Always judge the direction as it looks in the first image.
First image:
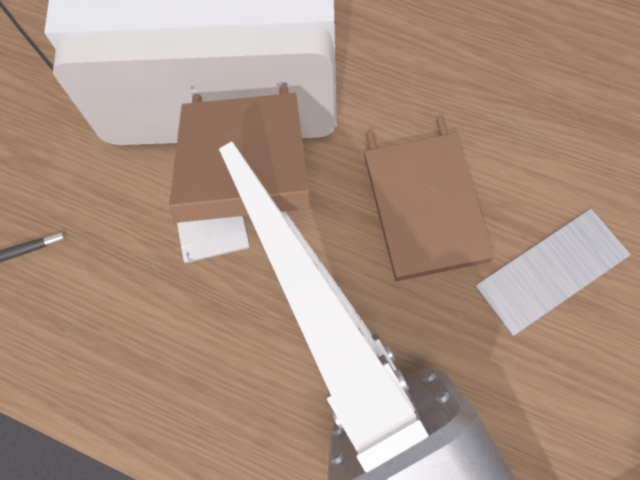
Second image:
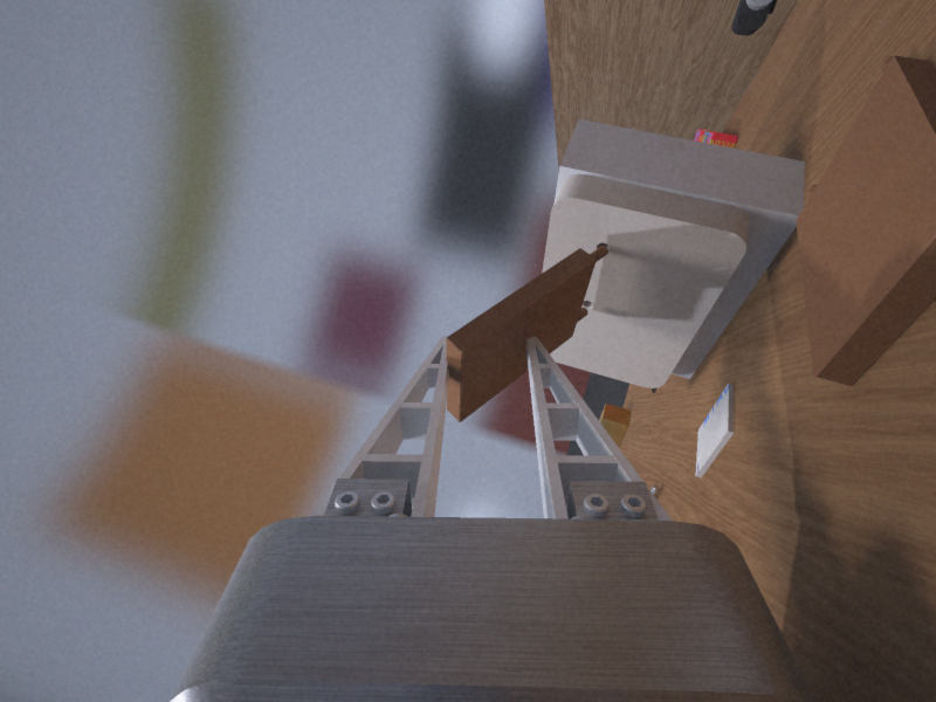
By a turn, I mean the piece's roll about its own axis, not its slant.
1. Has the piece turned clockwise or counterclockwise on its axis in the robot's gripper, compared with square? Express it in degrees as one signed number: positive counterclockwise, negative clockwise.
-5
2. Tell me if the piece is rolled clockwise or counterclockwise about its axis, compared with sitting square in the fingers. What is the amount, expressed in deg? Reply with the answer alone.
5° clockwise
